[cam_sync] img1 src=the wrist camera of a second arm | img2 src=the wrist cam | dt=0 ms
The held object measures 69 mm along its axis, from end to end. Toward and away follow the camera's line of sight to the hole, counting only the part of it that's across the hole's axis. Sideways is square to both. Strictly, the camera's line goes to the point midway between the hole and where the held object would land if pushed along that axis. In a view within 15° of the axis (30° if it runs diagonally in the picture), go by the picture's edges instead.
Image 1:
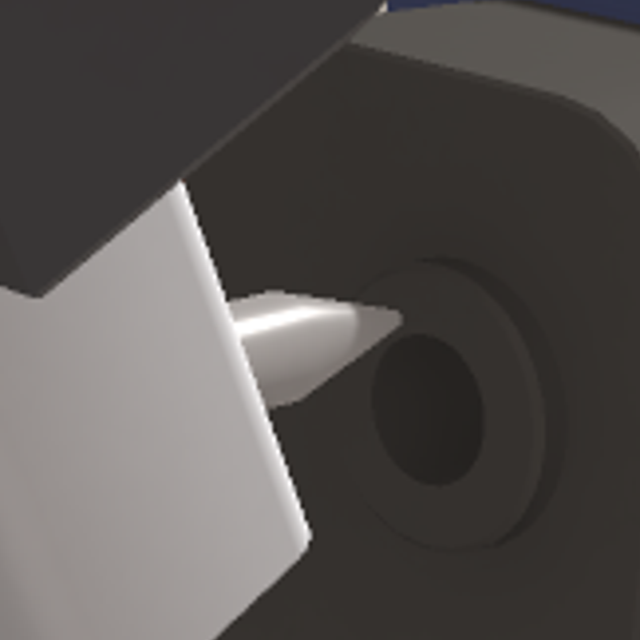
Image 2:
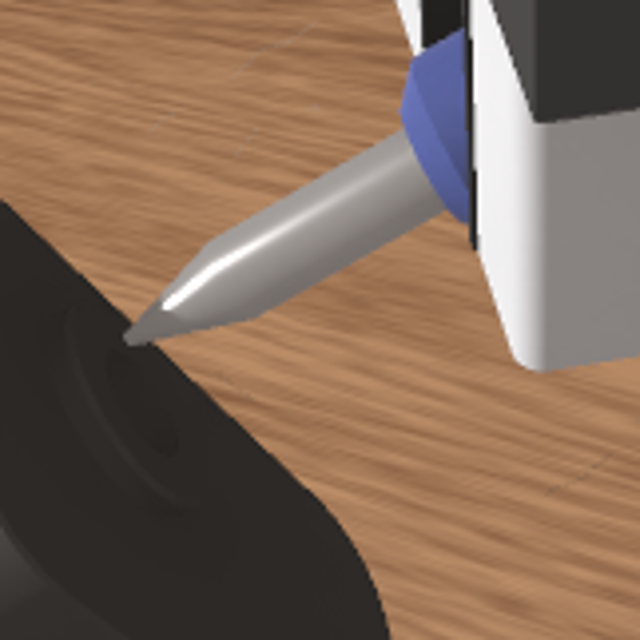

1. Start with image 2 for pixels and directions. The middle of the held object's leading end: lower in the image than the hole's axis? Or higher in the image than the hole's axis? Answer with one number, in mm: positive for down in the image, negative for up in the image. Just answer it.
-3.7
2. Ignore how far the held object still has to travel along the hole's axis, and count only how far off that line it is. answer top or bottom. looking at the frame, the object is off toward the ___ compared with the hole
top
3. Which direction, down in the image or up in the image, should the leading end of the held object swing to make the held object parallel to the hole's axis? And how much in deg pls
down, 1°
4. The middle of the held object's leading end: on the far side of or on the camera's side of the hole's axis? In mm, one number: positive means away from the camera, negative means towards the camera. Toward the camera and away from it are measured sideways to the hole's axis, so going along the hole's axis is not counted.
-3.4
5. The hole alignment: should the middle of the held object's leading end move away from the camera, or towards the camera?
away
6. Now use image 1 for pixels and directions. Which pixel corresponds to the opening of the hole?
[427, 410]
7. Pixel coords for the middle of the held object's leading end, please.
[396, 318]
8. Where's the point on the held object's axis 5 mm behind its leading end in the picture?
[323, 336]
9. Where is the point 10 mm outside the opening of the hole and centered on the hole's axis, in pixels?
[281, 445]
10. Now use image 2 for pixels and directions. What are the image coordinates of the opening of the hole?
[142, 403]
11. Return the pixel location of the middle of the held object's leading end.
[127, 340]
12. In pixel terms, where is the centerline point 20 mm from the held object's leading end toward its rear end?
[402, 182]
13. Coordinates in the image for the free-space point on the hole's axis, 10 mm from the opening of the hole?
[270, 329]
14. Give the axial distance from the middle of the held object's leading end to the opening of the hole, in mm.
2.6 mm
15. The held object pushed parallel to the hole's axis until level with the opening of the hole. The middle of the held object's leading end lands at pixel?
[93, 360]
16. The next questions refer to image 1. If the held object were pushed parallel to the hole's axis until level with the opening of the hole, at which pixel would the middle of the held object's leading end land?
[433, 310]
